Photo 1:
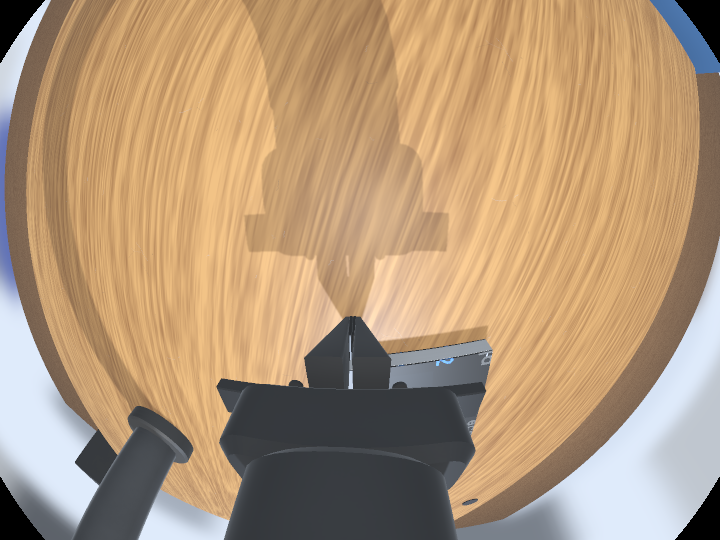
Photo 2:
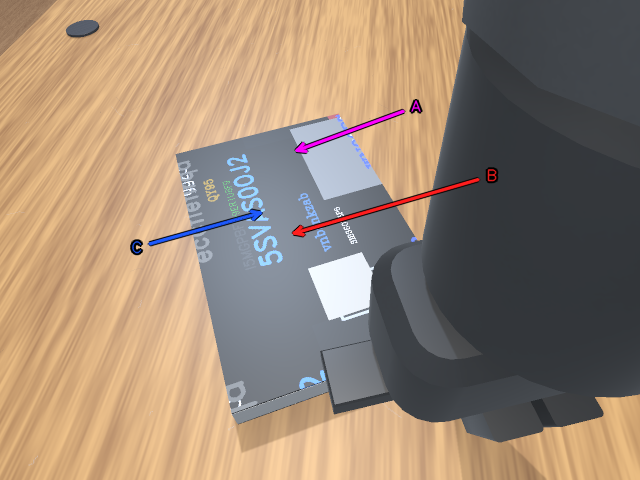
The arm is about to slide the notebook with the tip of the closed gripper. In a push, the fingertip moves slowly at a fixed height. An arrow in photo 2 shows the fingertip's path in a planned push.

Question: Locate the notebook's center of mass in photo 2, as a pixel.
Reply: (299, 234)
